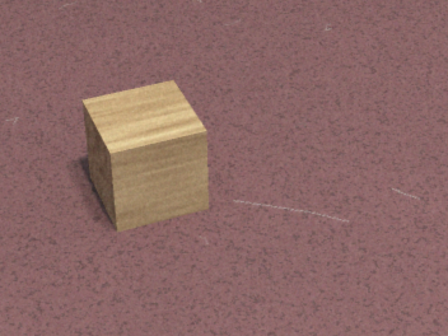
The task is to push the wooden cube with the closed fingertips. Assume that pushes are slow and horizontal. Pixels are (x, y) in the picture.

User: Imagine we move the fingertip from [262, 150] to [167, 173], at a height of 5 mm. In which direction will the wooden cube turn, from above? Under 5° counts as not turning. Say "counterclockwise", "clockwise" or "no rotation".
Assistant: no rotation
